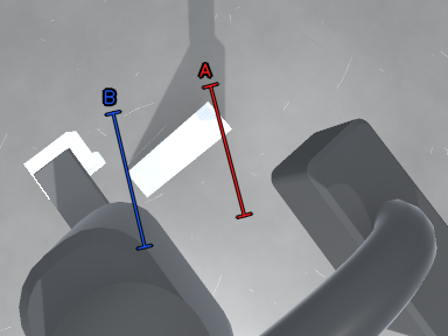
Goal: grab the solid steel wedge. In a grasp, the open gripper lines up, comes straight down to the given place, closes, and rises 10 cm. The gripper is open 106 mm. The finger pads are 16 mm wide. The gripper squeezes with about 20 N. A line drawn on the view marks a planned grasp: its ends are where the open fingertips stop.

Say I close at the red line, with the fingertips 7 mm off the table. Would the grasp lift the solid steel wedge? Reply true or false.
true
